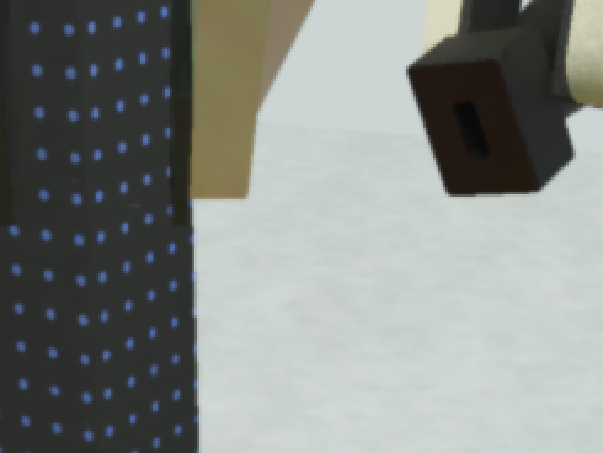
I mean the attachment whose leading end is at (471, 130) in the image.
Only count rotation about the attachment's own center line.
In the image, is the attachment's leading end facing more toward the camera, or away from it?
toward
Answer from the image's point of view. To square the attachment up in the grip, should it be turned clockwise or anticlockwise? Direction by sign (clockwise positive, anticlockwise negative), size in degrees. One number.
+10.7
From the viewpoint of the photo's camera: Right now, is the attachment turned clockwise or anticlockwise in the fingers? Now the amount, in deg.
anticlockwise, 10.7°
